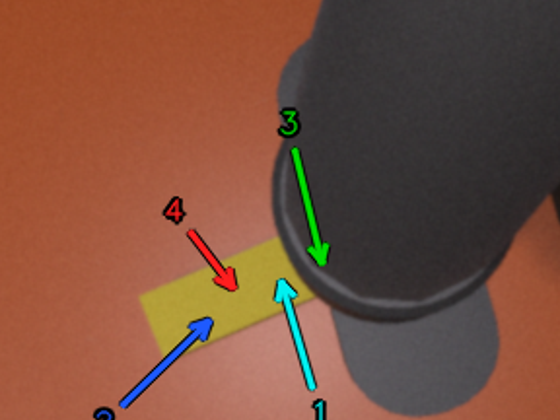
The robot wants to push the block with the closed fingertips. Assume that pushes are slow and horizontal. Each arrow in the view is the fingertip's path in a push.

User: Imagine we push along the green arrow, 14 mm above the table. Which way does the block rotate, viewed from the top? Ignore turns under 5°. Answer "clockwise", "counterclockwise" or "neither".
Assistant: clockwise

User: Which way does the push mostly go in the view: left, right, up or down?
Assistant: down

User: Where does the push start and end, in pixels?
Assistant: From (294, 150) to (321, 262)
